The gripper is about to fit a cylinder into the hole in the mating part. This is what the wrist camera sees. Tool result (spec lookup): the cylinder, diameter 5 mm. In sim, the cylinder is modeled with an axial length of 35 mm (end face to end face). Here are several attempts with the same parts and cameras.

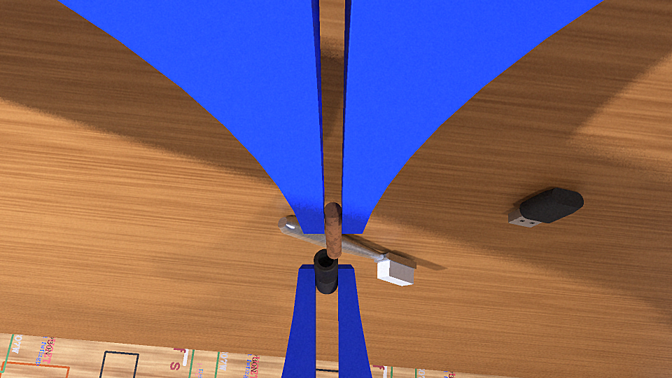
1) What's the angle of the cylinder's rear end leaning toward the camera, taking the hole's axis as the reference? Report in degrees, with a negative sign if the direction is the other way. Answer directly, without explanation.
0
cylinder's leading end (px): (334, 252)
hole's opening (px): (325, 259)
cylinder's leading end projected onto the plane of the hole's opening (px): (334, 260)

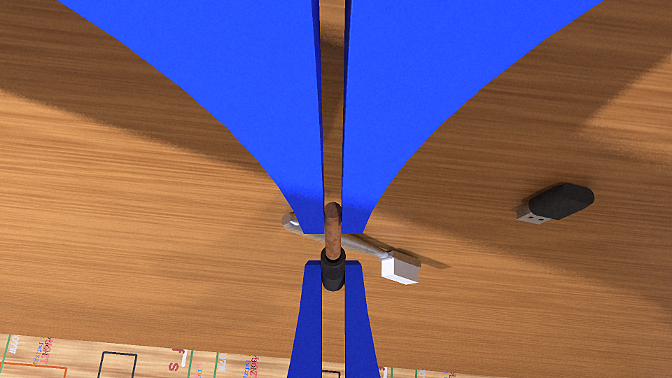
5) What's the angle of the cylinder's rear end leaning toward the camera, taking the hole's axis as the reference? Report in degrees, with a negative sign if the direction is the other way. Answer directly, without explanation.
0
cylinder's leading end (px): (333, 252)
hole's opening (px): (333, 255)
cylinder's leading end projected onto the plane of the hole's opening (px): (333, 255)

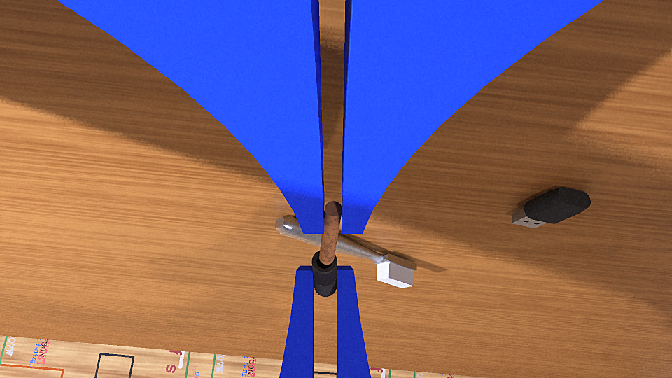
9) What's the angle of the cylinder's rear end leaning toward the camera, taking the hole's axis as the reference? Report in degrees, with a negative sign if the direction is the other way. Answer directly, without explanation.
-3
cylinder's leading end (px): (326, 257)
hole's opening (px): (324, 261)
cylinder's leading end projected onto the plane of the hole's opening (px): (326, 258)

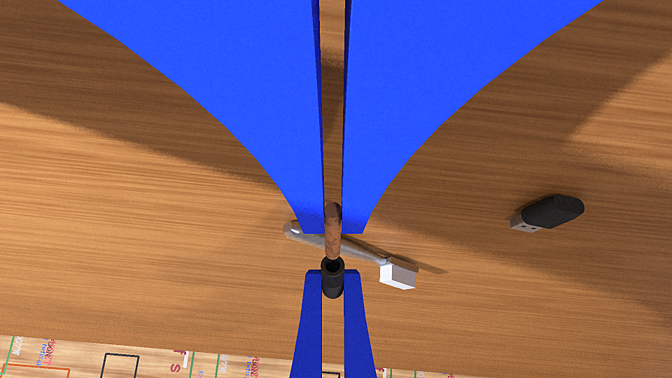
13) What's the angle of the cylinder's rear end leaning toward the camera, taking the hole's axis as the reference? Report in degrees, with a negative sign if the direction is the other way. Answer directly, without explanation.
0
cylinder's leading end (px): (332, 252)
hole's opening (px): (332, 265)
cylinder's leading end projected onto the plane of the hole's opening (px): (332, 265)

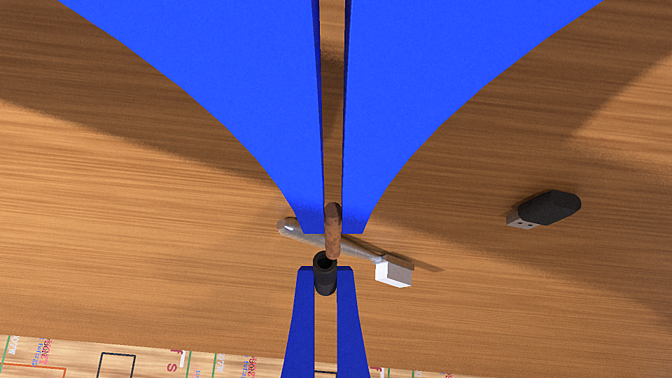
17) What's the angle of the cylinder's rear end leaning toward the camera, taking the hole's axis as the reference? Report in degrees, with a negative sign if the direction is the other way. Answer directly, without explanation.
0
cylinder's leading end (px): (332, 252)
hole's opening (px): (324, 261)
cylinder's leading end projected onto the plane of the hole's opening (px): (332, 261)

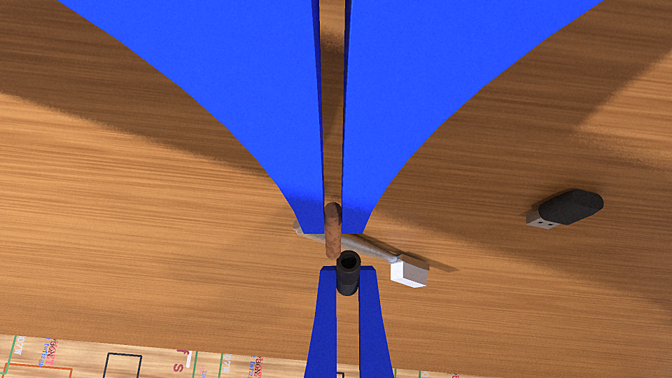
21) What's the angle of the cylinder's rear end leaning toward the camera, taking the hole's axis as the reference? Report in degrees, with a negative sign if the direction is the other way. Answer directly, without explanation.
0
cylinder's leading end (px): (333, 252)
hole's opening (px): (348, 261)
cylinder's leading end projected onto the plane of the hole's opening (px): (333, 259)

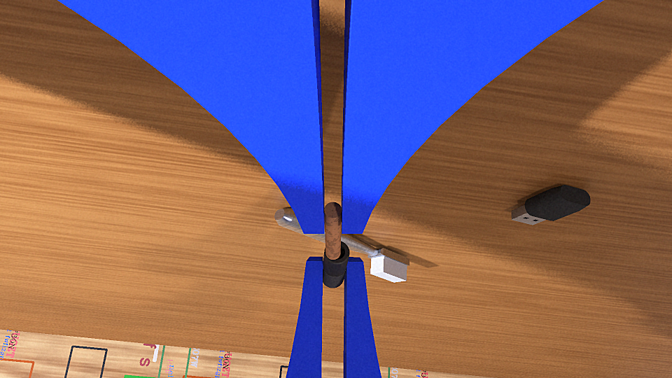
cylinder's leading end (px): (333, 252)
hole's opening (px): (337, 251)
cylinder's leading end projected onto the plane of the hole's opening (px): (333, 253)

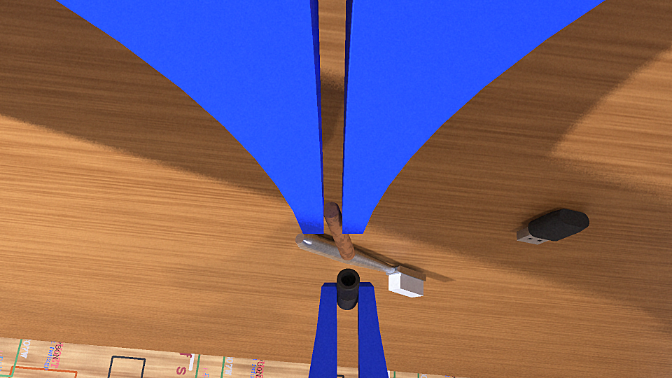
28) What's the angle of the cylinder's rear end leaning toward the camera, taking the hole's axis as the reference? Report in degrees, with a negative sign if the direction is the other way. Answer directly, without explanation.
0
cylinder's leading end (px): (347, 253)
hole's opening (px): (348, 279)
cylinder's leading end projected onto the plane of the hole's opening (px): (346, 276)
